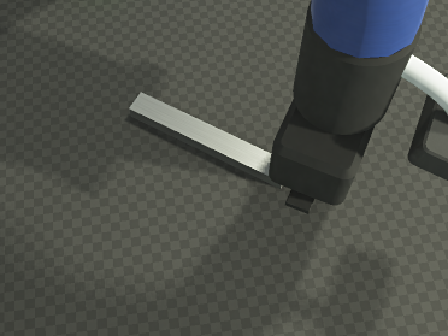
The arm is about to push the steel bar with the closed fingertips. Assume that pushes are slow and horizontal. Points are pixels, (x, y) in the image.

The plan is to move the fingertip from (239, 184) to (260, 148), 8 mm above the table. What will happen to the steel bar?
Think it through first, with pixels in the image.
In the image, it goes mostly up.
The center of mass is at (208, 139).
The push's line passes right of the center of mass.
Pushing up, right of the center of mass, turns it counterclockwise.
Answer: It slides, and turns counterclockwise by about 20° (seen from above).
